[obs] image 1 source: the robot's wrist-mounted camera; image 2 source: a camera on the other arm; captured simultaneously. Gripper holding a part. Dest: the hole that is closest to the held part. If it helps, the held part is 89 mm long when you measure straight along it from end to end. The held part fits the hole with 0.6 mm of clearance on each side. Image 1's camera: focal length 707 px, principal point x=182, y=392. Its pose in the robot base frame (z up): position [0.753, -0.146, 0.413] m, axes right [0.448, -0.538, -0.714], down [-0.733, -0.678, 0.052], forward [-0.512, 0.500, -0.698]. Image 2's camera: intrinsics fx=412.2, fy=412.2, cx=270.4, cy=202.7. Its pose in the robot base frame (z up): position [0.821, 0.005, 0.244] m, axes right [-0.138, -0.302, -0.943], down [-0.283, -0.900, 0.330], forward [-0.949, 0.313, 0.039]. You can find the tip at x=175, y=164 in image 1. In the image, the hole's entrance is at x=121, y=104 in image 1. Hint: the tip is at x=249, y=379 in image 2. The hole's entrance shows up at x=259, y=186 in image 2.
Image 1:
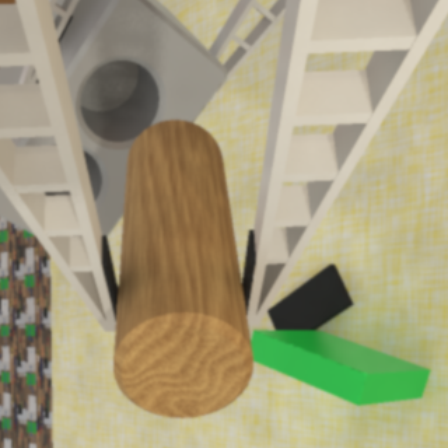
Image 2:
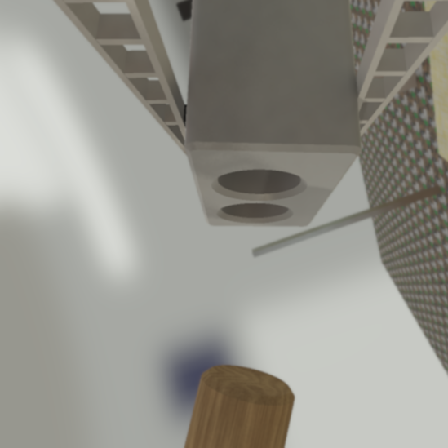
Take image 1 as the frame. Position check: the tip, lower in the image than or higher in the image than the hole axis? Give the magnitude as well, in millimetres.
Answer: Higher, 5.9 mm

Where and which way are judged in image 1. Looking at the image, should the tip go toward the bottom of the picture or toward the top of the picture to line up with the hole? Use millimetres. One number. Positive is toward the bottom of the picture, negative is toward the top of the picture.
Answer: 5.9
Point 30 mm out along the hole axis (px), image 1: x=145, y=141
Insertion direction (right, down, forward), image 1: [-0.30, -0.66, 0.68]
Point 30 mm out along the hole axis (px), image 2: x=259, y=276
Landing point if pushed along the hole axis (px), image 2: x=250, y=181

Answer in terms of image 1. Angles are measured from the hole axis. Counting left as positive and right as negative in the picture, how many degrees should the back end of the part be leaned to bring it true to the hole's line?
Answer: -16°

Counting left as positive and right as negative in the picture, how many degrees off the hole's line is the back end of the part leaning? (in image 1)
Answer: 16°
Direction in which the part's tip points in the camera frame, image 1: [-0.03, -0.69, 0.73]
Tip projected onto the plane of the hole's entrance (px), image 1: x=123, y=87
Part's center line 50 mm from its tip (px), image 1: x=179, y=262
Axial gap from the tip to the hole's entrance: 59.6 mm
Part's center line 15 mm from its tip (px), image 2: x=237, y=434
